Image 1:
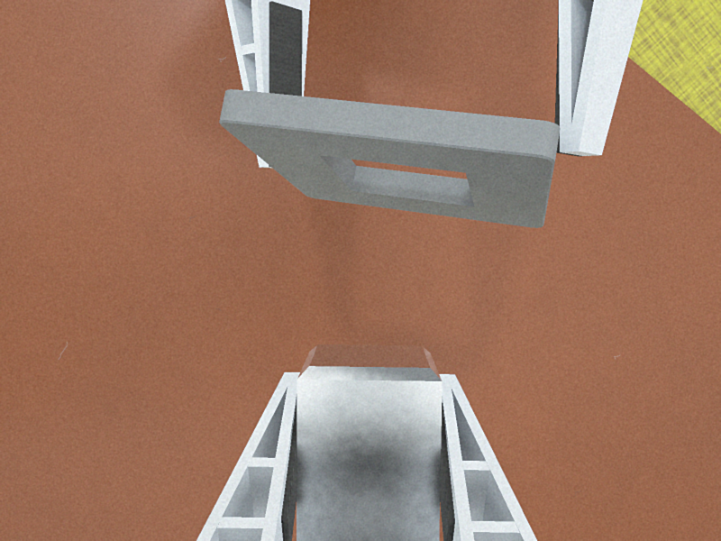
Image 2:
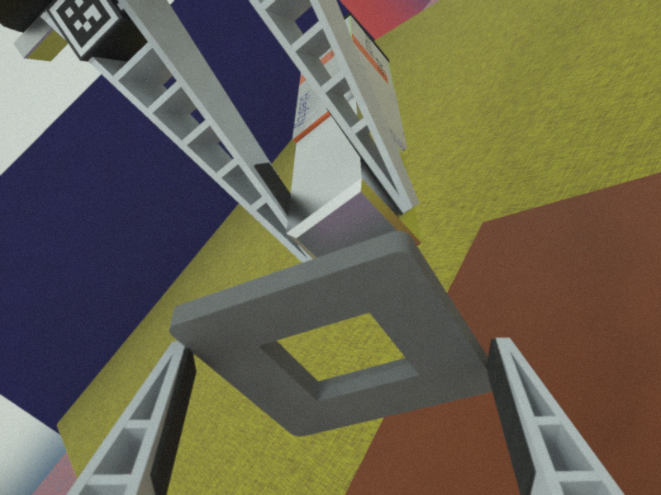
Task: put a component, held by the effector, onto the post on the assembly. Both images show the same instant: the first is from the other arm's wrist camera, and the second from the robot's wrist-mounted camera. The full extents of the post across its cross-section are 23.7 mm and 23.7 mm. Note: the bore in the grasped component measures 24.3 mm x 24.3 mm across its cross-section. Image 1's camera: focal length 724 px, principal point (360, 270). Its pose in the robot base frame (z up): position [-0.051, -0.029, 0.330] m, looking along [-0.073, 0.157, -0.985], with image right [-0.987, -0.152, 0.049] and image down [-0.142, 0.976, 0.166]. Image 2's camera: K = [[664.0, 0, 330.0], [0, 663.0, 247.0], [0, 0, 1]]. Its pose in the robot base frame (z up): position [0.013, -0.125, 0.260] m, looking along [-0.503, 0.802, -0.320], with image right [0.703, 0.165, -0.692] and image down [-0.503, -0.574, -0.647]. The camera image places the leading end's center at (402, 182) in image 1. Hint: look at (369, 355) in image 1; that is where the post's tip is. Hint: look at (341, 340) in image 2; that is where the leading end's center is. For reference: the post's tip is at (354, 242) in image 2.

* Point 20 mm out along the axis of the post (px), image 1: (371, 243)
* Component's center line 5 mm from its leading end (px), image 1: (407, 155)
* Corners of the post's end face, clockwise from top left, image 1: (318, 344), (421, 345), (430, 367), (309, 366)
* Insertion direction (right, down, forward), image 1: [-0.01, 1.00, 0.08]
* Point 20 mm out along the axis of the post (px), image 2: (356, 292)
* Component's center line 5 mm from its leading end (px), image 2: (341, 360)
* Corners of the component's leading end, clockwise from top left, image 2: (168, 307), (405, 226), (496, 369), (297, 418)
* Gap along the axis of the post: 30.8 mm
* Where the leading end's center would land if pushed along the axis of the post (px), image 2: (340, 256)
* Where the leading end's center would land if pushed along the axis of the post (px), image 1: (399, 354)

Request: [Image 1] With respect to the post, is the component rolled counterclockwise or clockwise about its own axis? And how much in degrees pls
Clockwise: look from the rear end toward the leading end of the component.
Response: Clockwise, 12 degrees

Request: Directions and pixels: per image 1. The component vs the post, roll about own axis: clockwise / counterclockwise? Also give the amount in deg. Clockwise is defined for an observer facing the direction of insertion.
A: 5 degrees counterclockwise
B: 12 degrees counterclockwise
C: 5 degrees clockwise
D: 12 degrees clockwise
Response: D

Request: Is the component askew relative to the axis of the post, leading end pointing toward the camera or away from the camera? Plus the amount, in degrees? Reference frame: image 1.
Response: Toward, 11 degrees

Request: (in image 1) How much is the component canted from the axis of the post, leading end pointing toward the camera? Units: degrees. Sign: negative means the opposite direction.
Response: 11

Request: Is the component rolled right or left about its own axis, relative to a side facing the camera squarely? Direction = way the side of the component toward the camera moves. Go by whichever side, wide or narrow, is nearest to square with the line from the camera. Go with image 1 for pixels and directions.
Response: Left

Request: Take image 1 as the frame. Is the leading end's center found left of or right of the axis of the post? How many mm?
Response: Right, 5.4 mm

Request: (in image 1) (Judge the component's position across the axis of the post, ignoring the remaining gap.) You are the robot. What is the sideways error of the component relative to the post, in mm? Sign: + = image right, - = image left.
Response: +5.4 mm

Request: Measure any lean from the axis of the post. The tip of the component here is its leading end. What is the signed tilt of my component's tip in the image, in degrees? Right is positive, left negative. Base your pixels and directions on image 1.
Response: -9°

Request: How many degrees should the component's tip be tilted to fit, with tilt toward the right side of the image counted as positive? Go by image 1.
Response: 9°

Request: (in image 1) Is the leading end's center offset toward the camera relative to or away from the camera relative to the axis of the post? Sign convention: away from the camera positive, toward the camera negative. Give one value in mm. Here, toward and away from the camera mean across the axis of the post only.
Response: 1.2

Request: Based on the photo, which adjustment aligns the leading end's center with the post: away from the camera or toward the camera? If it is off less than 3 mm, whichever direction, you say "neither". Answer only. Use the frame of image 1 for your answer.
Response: neither

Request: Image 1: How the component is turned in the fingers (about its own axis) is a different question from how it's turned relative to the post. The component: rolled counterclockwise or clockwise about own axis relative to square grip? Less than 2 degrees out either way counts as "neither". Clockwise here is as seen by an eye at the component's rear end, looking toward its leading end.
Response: Counterclockwise

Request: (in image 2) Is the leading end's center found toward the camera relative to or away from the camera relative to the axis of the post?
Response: Away

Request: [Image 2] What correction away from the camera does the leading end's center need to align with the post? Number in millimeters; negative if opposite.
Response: -4.2
